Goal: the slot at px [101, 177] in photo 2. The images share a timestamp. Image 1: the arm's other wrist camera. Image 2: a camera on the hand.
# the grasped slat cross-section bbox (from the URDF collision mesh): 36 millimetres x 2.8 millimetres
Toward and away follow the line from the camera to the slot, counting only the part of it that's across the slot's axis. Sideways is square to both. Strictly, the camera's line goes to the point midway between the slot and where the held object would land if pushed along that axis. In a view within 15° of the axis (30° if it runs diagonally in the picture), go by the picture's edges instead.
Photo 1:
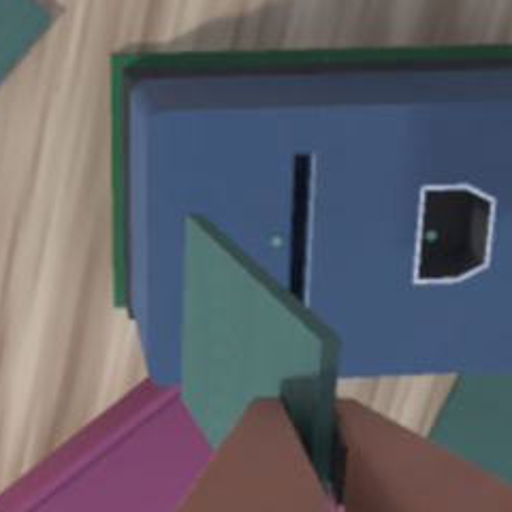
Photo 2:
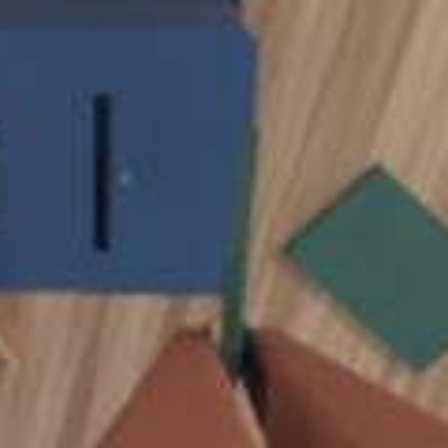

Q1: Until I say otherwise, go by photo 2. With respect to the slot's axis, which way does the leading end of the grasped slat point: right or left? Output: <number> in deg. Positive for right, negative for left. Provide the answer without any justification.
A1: 9.3
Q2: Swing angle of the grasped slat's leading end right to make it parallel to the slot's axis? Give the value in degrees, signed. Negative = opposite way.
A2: -9.3
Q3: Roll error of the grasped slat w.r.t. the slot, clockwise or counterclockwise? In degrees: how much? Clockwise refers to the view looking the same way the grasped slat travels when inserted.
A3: Clockwise, 1.3 degrees
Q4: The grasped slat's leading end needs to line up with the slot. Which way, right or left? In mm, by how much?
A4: Left, 28 mm
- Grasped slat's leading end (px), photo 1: (190, 307)
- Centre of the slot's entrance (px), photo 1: (300, 240)
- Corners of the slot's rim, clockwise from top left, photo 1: (296, 155), (312, 155), (304, 319), (289, 320)
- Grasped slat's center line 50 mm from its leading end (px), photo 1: (302, 443)
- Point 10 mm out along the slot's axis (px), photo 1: (313, 256)
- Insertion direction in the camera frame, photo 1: [-0.07, -0.30, 0.95]
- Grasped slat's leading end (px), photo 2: (245, 218)
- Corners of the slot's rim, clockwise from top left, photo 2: (93, 96), (109, 96), (108, 253), (93, 253)
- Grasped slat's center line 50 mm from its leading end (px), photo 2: (229, 351)
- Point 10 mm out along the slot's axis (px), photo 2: (100, 193)
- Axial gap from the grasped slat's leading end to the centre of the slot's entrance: 28 mm
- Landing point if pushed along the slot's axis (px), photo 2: (229, 169)
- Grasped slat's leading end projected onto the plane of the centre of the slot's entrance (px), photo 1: (170, 254)
